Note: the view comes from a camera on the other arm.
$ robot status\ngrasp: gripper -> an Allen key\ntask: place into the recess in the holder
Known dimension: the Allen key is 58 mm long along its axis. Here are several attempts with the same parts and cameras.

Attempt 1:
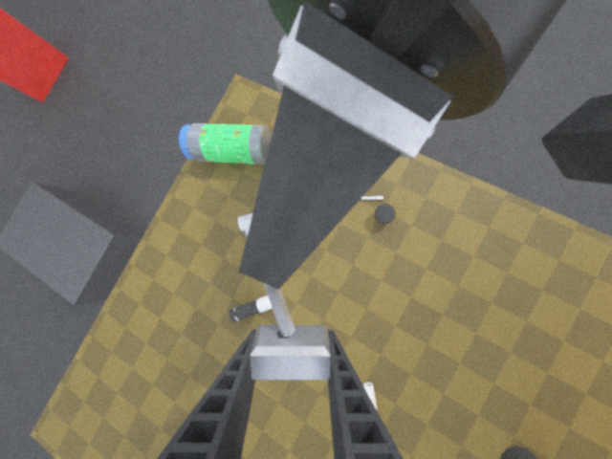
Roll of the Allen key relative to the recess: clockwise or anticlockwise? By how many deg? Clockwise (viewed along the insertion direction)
3° anticlockwise
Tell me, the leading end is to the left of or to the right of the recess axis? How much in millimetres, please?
2.4 mm right

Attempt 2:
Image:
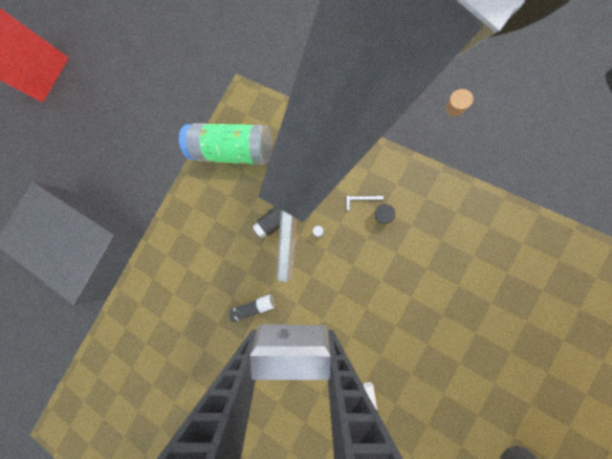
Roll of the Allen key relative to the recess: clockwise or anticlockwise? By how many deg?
11° clockwise
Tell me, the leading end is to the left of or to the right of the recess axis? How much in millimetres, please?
1.0 mm right

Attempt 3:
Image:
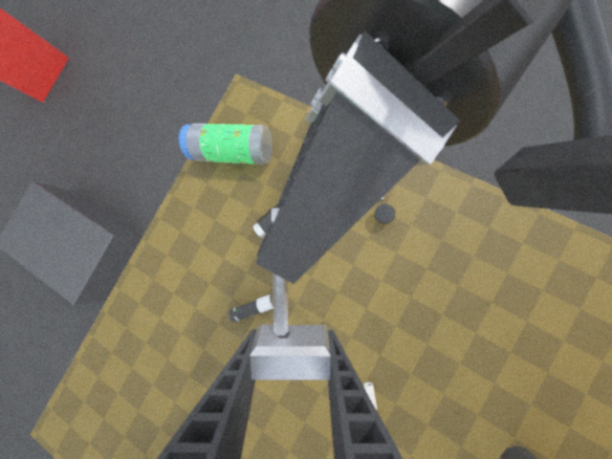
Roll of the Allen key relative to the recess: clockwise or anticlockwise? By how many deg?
2° anticlockwise
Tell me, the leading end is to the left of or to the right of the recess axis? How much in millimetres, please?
1.3 mm left

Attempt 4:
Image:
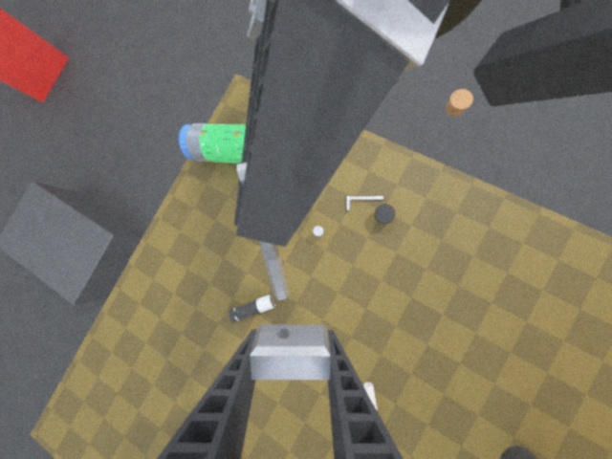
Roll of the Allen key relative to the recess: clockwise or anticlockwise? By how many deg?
8° anticlockwise
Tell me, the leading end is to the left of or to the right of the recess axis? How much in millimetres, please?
0.1 mm left

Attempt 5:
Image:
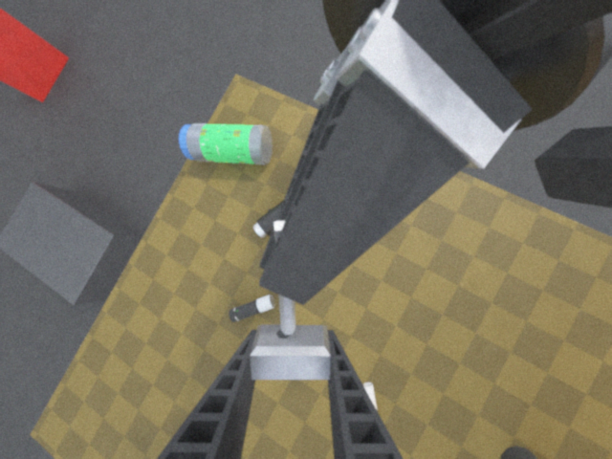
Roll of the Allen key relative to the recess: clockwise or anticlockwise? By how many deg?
10° anticlockwise
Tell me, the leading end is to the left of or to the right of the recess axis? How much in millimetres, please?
2.2 mm right

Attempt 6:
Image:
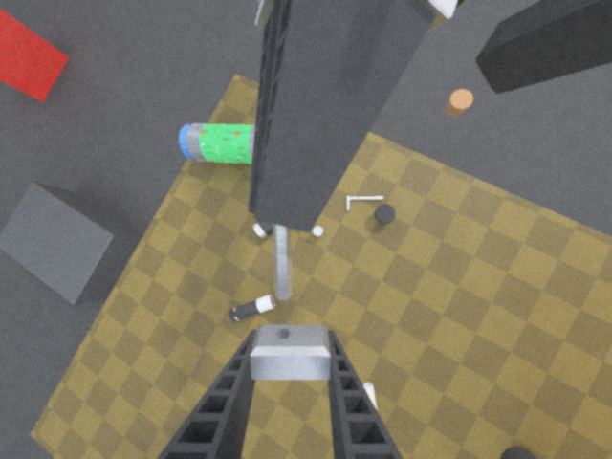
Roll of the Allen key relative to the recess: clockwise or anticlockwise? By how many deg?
1° anticlockwise
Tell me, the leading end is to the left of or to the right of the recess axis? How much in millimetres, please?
0.5 mm right

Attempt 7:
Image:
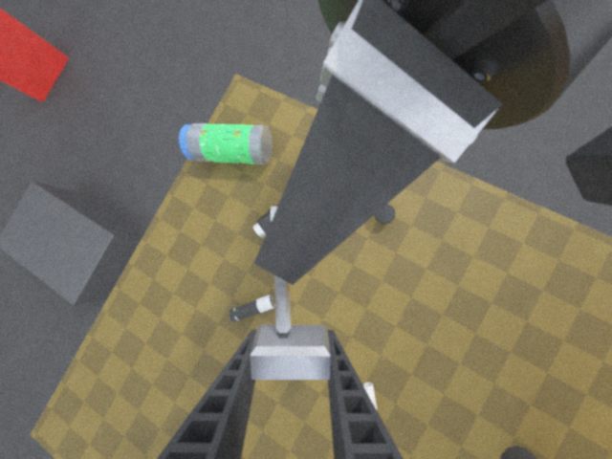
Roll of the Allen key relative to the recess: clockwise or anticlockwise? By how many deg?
0°
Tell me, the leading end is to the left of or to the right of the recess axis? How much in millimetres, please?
0.0 mm

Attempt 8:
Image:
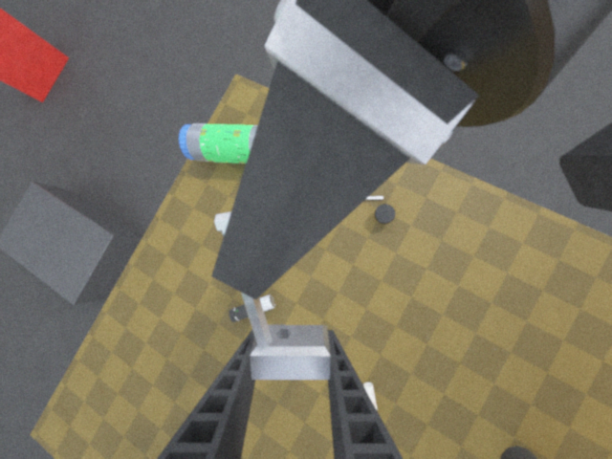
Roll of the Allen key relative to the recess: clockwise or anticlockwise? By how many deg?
0°
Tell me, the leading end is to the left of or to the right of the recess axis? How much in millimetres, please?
8.4 mm left
